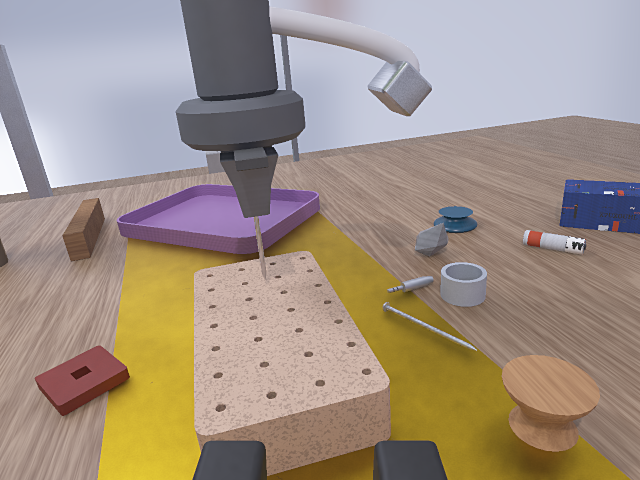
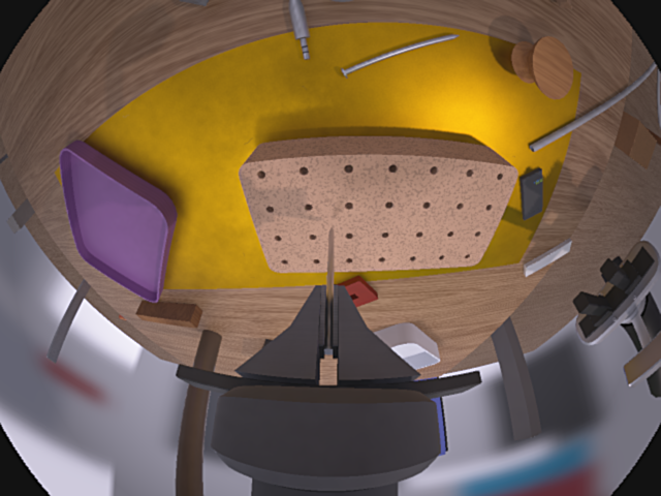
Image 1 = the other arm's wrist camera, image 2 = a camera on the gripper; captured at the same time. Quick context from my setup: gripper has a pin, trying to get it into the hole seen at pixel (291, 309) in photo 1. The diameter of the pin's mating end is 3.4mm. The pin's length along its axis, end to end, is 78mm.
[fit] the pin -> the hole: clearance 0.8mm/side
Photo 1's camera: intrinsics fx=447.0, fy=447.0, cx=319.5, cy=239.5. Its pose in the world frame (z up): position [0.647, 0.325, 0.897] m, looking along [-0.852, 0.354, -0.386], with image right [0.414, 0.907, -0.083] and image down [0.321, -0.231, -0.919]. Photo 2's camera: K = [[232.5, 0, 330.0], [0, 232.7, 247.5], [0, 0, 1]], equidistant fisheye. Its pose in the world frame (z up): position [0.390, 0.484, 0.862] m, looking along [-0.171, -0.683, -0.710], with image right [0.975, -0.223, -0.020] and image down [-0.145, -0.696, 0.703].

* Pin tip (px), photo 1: (265, 279)
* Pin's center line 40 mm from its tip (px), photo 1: (257, 227)
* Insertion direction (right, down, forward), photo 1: [0.08, 0.92, 0.39]
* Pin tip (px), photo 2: (331, 227)
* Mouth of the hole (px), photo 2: (389, 205)
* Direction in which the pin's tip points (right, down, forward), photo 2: [0.02, -0.70, 0.71]
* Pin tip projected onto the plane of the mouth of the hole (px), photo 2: (331, 220)
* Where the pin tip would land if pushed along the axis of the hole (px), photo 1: (266, 287)
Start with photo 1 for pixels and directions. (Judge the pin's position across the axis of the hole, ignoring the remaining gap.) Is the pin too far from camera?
Yes
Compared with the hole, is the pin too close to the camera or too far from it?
Too far
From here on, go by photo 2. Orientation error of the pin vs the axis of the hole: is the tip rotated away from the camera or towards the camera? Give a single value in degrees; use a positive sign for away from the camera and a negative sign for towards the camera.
0
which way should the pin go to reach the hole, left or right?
right
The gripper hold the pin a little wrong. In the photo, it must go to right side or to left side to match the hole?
Right side
